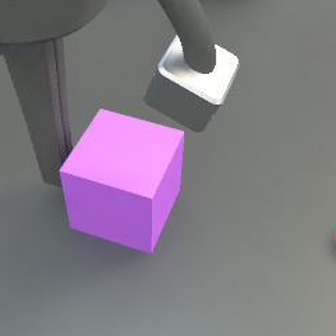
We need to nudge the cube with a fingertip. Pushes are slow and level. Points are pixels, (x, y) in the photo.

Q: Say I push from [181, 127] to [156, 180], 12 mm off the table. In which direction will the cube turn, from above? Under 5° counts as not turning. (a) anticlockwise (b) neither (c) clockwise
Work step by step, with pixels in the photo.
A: In the photo, it goes mostly down.
The center of mass is at [125, 181]. Projected to the push's height, it's at [126, 195].
The push's line passes right of the center of mass.
Pushing down, right of the center of mass, turns it clockwise.
Answer: c
